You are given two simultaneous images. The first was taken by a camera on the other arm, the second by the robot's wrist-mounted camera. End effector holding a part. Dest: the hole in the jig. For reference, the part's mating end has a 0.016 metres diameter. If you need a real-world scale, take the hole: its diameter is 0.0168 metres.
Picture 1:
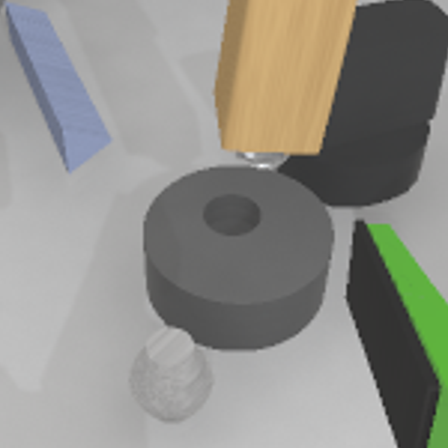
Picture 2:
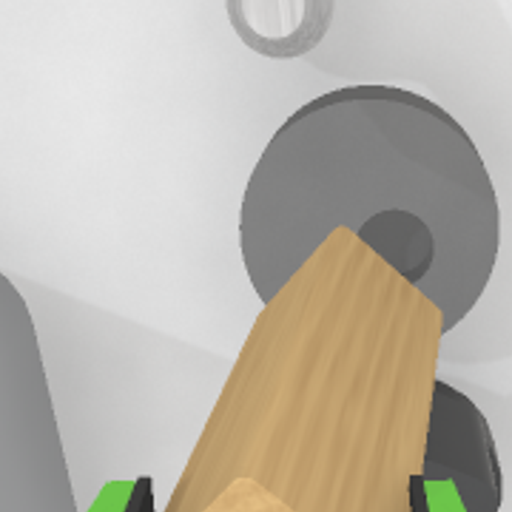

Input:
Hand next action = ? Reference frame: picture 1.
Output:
Tilt the part's back end 6° left, pivoting on its leading end. Move the part 6.3 mm left and 4.0 mm away from the camera. Then slide it straight in.
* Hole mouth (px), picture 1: (232, 214)
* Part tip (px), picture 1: (259, 149)
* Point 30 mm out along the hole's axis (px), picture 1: (235, 133)
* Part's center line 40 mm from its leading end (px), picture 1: (285, 20)
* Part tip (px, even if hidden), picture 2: (355, 296)
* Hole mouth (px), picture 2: (394, 249)
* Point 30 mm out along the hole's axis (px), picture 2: (395, 294)
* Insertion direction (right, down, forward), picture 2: [0.03, -0.46, 0.89]
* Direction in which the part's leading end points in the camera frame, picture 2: [0.12, -0.51, 0.85]
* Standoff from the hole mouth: 28.5 mm
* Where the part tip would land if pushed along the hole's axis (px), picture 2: (358, 254)
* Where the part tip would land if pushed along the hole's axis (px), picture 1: (253, 225)
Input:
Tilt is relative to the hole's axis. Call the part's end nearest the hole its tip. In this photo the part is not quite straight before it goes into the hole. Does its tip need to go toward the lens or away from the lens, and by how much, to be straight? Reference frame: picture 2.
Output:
Away from the lens, 3°
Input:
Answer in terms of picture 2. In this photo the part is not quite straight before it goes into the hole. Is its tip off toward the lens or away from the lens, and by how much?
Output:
Toward the lens, 3°
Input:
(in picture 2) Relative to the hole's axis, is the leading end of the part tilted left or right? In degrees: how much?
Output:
Right, 5°
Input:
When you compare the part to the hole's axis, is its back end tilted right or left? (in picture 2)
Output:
Left
